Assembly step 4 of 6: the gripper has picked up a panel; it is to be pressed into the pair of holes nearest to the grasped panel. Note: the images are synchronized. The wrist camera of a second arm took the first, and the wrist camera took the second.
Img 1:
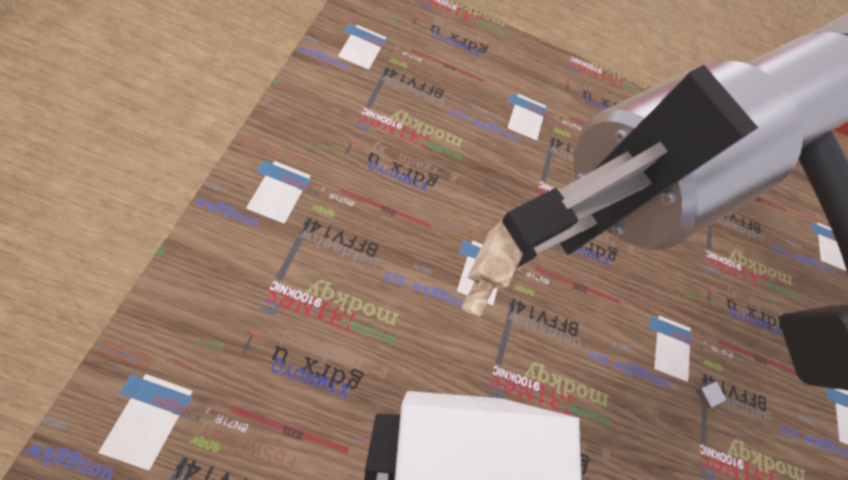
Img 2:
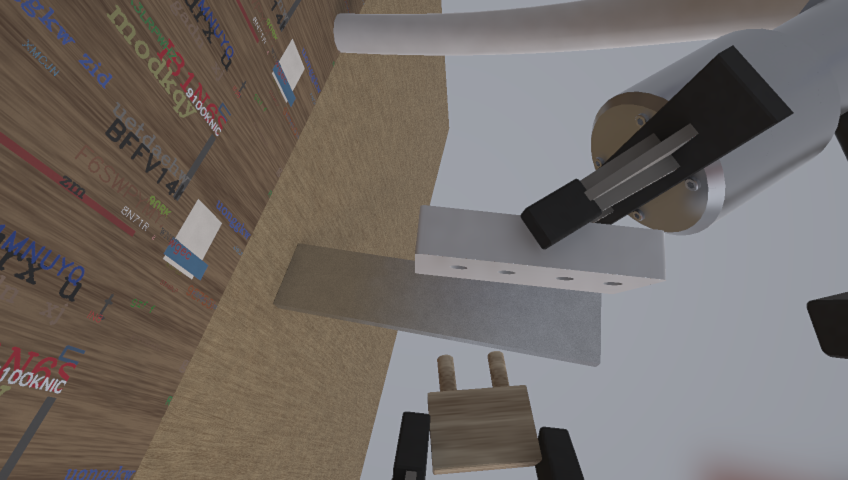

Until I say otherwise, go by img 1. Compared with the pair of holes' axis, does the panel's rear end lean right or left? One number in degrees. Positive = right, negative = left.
+23.1

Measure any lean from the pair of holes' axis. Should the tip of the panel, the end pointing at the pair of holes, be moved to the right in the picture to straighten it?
Yes

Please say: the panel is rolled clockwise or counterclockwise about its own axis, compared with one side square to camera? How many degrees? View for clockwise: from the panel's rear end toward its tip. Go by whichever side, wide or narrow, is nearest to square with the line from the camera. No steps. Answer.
7.2 deg counterclockwise

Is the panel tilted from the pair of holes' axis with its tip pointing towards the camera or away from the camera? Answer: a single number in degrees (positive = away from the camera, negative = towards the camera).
+6.8

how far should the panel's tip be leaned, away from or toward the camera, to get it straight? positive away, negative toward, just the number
-6.8°

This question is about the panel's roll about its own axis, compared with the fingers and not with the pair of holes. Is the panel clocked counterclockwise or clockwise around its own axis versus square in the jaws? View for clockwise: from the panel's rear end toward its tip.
Counterclockwise

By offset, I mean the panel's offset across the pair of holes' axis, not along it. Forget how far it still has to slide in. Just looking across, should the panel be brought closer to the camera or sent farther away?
closer

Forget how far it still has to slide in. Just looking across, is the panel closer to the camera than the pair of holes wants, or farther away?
farther away
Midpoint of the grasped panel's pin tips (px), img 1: [470, 313]
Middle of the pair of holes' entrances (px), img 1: [471, 398]
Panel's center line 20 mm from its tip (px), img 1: [493, 263]
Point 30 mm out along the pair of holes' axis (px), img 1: [474, 308]
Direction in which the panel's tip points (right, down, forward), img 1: [-0.45, 0.88, -0.14]
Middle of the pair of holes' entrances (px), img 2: [482, 269]
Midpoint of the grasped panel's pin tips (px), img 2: [470, 355]
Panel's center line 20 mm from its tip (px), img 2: [479, 419]
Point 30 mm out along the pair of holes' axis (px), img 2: [476, 359]
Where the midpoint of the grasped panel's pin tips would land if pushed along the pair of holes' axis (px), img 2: [476, 270]
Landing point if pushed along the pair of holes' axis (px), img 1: [466, 398]

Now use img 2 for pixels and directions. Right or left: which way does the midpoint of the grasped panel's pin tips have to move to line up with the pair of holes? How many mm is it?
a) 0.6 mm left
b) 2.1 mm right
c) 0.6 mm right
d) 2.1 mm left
b
